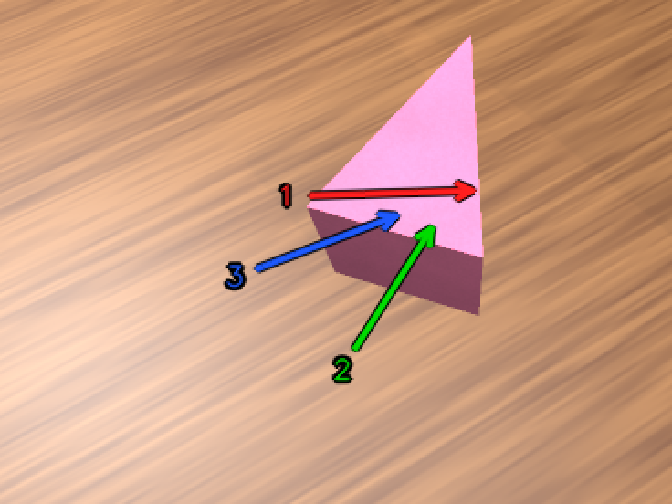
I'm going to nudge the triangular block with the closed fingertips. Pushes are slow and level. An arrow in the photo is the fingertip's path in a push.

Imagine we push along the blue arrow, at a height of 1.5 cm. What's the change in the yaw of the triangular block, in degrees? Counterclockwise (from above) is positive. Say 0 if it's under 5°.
0
